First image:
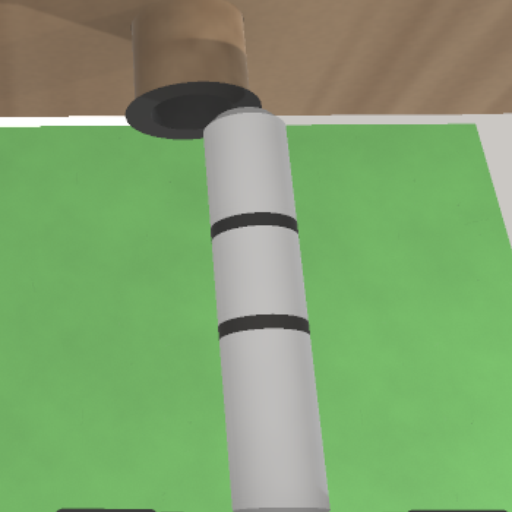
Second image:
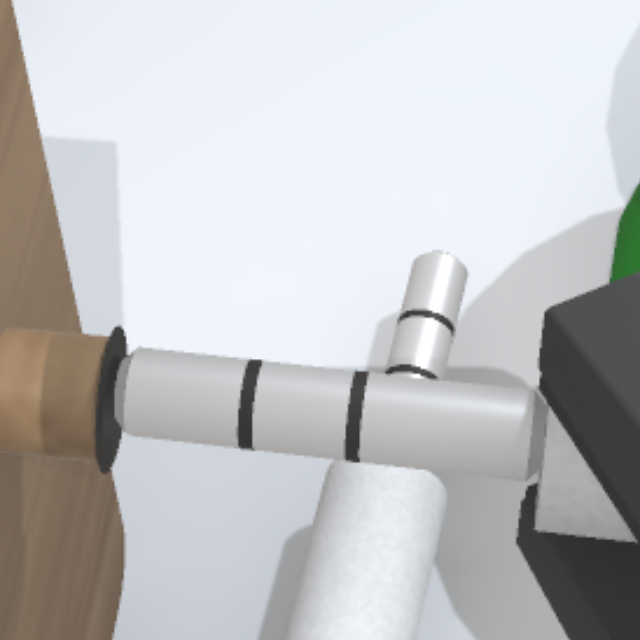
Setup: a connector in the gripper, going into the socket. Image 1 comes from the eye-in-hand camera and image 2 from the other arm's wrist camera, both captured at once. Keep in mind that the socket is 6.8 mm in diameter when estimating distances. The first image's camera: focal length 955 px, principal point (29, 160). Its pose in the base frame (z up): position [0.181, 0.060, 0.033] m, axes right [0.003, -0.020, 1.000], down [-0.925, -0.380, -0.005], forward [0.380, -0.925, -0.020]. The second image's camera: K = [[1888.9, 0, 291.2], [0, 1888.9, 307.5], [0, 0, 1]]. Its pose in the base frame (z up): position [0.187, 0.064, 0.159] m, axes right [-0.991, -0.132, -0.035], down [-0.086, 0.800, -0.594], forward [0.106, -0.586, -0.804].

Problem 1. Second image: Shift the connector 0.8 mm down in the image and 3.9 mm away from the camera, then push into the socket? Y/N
Yes. It's already straight, so go ahead.
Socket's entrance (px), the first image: (192, 112)
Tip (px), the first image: (243, 119)
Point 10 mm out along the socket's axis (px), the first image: (200, 229)
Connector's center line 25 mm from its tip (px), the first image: (274, 447)
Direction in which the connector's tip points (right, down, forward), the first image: [0.00, -0.92, 0.40]
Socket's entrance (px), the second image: (111, 399)
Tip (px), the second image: (121, 389)
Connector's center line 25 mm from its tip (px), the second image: (472, 429)
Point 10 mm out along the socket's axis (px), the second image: (246, 412)
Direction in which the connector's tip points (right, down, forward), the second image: [-0.99, -0.10, 0.12]
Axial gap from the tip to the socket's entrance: 1.4 mm
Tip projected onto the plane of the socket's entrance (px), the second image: (102, 388)
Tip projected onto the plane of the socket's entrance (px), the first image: (241, 103)
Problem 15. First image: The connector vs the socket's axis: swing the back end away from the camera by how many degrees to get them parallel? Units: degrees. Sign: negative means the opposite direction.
+1
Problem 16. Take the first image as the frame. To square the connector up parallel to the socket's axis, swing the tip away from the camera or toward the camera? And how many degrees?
Toward, 1°
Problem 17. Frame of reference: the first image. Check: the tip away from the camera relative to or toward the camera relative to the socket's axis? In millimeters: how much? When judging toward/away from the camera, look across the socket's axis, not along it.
Toward, 0.7 mm
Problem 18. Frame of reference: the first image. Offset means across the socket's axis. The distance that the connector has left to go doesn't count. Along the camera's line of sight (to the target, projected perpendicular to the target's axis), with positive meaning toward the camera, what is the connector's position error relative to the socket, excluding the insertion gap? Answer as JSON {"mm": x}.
{"mm": 0.7}
